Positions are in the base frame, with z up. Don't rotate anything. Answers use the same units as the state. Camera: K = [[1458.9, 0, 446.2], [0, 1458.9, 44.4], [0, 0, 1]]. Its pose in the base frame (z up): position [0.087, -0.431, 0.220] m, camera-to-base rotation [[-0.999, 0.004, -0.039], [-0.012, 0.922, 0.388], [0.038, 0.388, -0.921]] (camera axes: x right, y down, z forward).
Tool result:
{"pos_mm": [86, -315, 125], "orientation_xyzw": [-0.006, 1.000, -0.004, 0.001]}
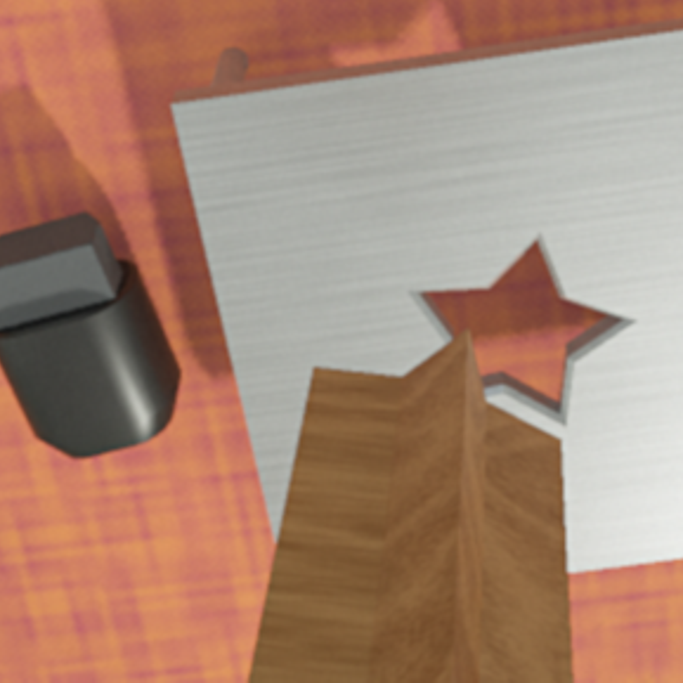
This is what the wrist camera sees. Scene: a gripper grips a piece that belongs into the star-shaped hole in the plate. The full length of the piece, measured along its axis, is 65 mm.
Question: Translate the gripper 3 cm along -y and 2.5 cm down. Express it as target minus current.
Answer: [0, -30, -25]
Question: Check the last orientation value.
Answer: [-0.006, 1.000, -0.004, 0.001]
